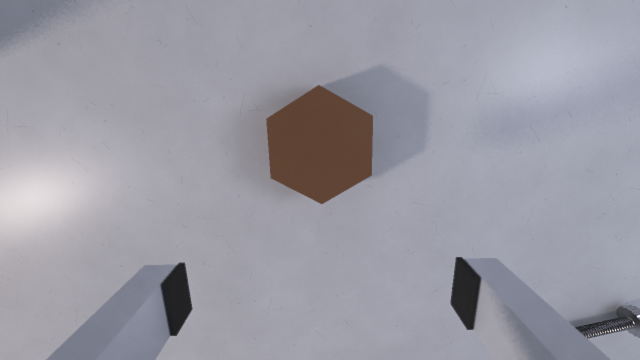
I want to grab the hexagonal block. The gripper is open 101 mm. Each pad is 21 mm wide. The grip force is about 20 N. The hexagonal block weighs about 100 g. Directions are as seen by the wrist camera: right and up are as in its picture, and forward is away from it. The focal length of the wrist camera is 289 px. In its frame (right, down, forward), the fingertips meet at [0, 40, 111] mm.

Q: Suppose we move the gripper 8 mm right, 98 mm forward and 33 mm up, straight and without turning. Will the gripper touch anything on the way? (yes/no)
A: no

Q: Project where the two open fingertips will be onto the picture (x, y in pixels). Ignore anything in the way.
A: [261, 190] and [401, 187]

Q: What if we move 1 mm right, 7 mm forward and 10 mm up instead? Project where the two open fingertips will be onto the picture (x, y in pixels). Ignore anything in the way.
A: [200, 255] and [447, 250]

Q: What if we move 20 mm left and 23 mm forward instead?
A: [167, 268] and [386, 263]
